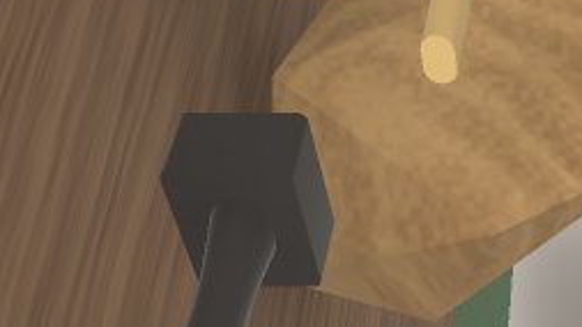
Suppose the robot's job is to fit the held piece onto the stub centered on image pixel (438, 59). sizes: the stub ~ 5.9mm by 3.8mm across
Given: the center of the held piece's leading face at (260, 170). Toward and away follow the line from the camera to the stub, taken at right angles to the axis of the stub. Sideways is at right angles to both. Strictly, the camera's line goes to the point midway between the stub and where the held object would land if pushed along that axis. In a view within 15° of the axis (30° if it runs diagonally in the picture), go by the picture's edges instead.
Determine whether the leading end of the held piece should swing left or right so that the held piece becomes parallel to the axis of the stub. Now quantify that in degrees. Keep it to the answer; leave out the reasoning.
1 degree right
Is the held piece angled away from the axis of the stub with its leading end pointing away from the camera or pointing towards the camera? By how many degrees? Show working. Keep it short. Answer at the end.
Leading end at (260, 170)
20 mm back along its center line: (227, 286)
If it were straight, that would be at (225, 279)
The difference has a component of 6.7 px away from the camera
At about 6.7 px/mm, that's 6.7 / 6.7 = 1.0 mm
Its rear end leans asin(1.0 / 20) = 3° that way, so its leading end points towards the camera
=> 3 degrees towards
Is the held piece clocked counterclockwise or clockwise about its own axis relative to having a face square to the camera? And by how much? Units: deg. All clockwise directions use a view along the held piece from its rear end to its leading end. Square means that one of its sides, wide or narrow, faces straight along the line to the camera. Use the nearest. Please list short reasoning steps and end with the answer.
Across its leading end, its midline runs from (199, 170) to (322, 170)
Square to the camera, that would run from (197, 148) to (322, 192)
So it's rolled about 26° counterclockwise
=> 26 degrees counterclockwise
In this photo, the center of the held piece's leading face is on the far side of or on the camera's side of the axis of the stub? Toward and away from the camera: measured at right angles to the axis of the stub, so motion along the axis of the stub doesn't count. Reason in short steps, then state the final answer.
Leading end at (260, 170), stub at (438, 59)
Gap along the axis ≈ 1.2 mm
Pushed straight on, it lands at (262, 164)
Its miss has a component of 157.7 px away from the camera
Scale that way ≈ 7.22 px/mm
Offset = 157.7 / 7.22 = 21.8 mm
=> far side
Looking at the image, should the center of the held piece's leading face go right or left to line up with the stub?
right
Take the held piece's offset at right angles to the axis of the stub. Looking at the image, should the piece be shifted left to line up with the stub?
No
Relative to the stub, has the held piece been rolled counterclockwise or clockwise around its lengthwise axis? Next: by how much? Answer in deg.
0 degrees
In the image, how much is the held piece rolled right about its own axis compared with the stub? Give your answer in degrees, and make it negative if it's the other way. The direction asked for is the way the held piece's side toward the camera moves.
0
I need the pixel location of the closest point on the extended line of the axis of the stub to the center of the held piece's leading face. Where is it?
(437, 65)
